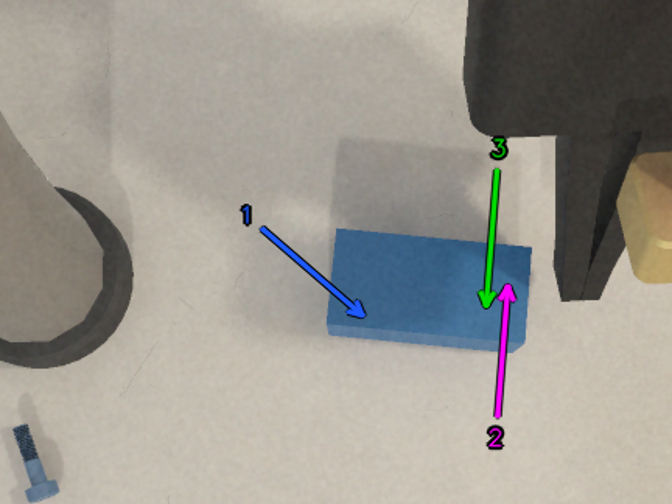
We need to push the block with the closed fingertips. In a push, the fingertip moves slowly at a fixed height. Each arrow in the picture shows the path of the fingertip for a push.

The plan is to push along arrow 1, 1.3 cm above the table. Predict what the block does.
It slides, and turns counterclockwise by about 10° (seen from above).
